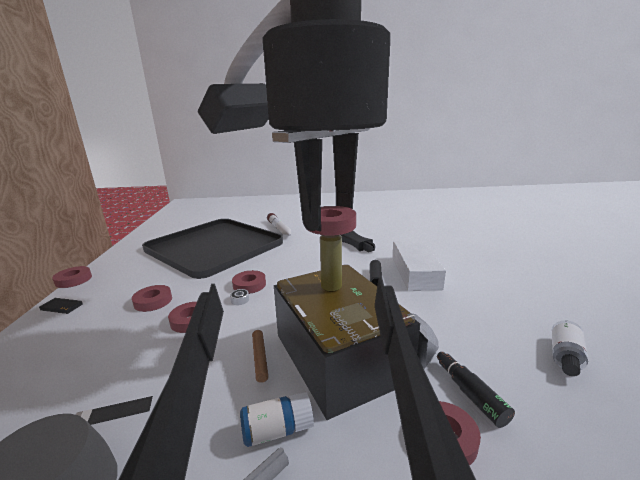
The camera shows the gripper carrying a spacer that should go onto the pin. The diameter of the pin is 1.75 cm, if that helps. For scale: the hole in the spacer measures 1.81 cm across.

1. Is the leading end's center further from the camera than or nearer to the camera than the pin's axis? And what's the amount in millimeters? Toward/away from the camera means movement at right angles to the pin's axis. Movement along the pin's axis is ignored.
0.0 mm

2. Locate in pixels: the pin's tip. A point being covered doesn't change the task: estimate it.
[330, 234]

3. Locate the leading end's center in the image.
[330, 226]

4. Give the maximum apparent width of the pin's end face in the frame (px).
17

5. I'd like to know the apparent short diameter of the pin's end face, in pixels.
6

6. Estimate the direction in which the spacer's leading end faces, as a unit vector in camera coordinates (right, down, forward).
[0.02, 0.93, 0.38]

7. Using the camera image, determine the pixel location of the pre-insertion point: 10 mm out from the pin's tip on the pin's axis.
[330, 222]

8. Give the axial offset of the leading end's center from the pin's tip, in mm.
7.2

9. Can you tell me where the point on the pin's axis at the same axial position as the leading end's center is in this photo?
[330, 226]

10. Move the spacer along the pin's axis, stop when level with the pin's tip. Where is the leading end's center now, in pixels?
[330, 234]

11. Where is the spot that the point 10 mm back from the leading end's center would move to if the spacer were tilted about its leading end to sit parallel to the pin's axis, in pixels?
[330, 213]

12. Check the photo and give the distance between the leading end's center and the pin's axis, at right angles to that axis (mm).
0.0
